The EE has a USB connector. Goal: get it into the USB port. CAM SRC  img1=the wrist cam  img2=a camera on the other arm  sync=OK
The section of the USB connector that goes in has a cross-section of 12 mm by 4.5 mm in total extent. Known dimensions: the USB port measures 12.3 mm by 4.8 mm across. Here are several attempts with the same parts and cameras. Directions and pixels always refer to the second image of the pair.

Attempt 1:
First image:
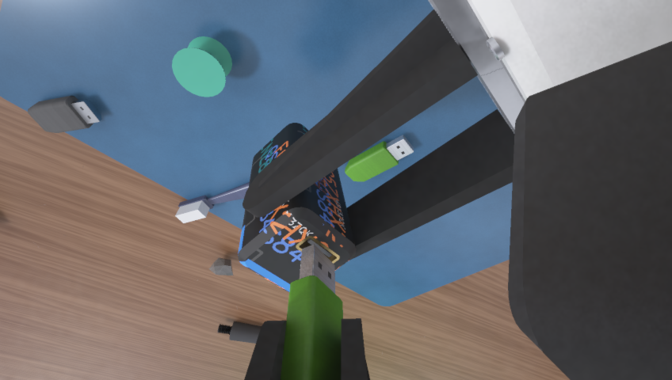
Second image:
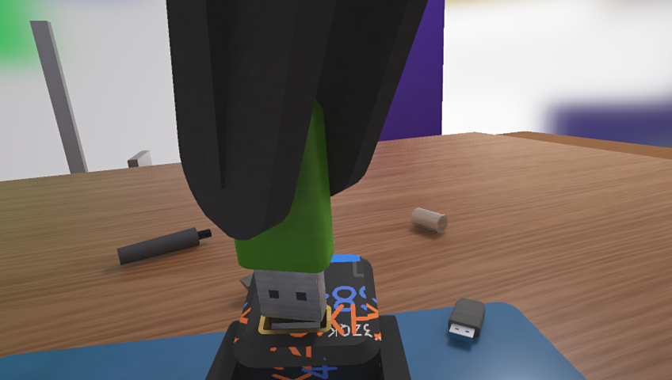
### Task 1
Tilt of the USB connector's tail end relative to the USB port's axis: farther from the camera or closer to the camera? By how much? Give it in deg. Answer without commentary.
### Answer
Farther, 10 deg
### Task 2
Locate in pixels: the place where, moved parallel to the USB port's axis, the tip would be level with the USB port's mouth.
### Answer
(295, 319)
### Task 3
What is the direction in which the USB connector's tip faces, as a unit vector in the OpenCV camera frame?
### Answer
[0.06, 0.93, 0.37]

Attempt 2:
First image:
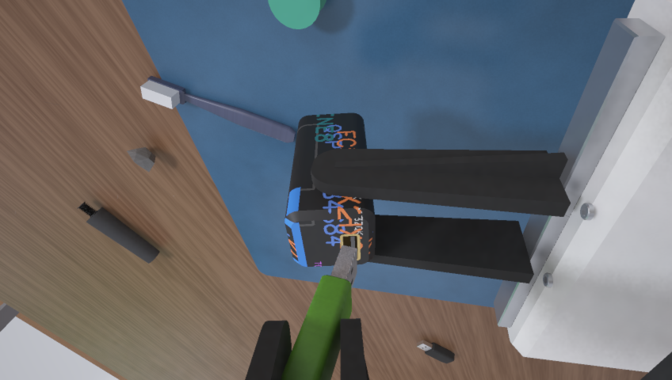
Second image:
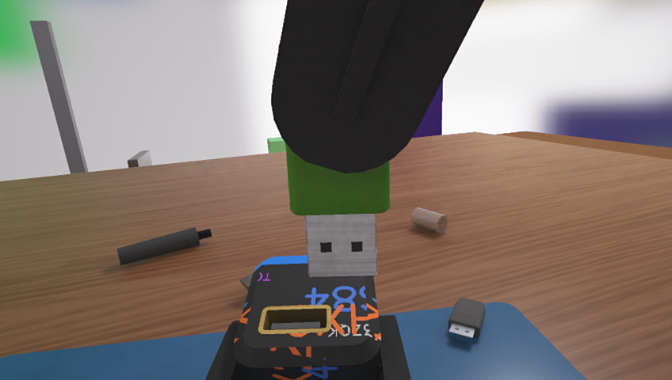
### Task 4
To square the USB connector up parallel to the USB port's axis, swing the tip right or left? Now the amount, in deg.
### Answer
Right, 2 deg
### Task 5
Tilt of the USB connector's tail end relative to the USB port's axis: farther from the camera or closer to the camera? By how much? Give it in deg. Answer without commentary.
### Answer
Farther, 18 deg
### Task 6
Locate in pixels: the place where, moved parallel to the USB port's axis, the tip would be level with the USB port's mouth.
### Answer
(345, 316)
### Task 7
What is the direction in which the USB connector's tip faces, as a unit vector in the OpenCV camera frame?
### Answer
[0.04, 0.97, 0.23]

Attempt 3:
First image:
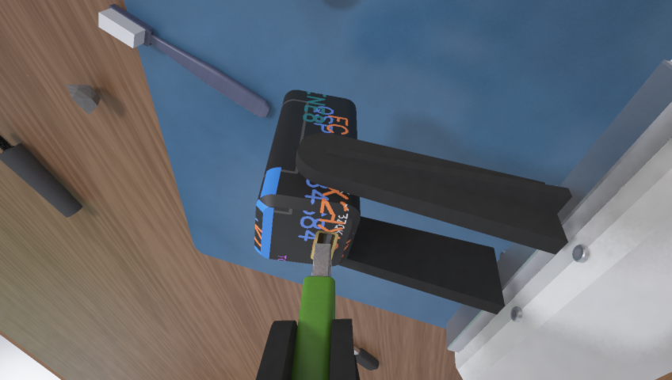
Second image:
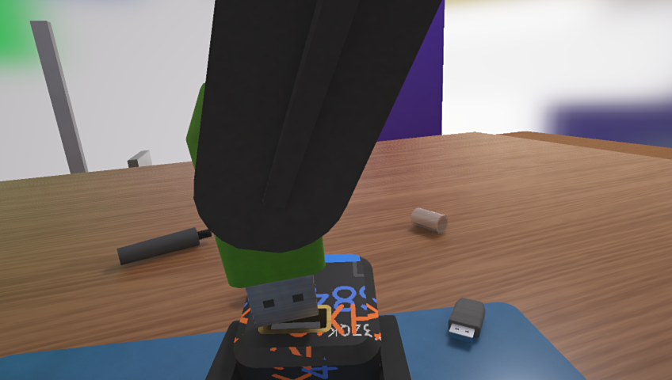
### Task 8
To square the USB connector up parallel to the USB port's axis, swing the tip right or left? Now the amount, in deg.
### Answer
Left, 1 deg
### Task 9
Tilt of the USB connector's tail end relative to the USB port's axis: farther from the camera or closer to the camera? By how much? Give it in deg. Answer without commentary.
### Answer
Farther, 2 deg
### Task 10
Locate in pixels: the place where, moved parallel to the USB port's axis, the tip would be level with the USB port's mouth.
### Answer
(288, 320)
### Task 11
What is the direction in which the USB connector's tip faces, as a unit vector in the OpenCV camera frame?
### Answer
[0.06, 0.87, 0.50]

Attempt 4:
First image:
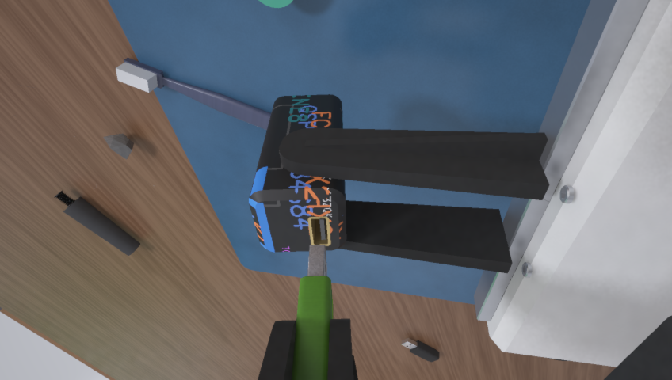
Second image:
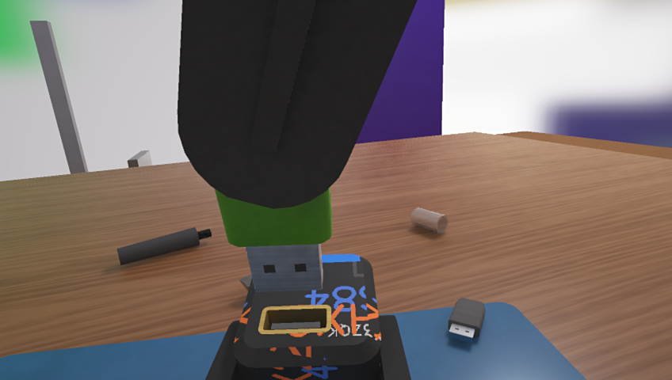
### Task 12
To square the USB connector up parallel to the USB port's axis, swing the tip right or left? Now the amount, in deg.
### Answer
0 deg
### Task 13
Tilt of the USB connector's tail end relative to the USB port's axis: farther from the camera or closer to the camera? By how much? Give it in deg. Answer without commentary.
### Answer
0 deg
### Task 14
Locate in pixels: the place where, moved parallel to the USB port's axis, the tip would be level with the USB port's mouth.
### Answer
(295, 319)
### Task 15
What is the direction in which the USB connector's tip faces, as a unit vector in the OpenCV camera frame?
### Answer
[0.04, 0.85, 0.52]
